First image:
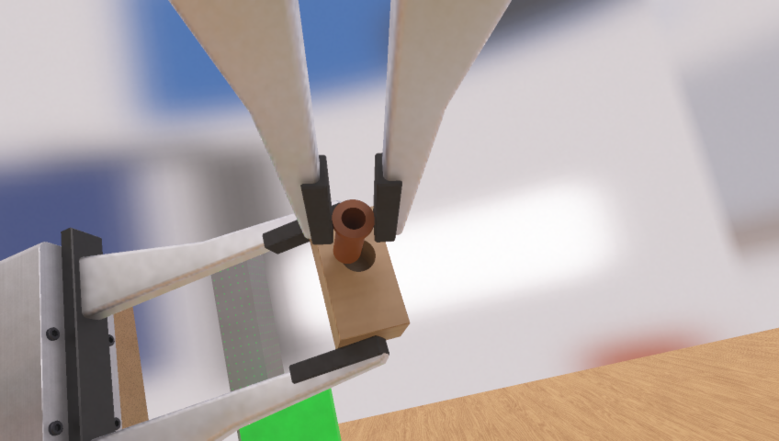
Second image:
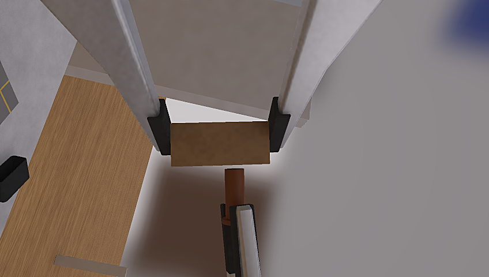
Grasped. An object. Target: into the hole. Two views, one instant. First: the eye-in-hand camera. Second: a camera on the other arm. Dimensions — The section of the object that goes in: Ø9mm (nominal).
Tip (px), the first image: (346, 250)
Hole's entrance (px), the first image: (358, 255)
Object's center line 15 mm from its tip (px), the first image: (350, 231)
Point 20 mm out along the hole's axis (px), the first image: (364, 230)
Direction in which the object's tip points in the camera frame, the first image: [-0.14, 0.42, 0.90]
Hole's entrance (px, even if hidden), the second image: (230, 163)
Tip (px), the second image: (234, 168)
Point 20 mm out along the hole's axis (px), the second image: (231, 206)
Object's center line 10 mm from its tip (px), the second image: (234, 190)
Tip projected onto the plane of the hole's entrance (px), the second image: (234, 164)
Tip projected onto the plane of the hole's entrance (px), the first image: (346, 253)
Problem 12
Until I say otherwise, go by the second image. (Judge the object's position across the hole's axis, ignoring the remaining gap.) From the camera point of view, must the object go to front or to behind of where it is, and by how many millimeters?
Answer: To behind, 3.5 mm
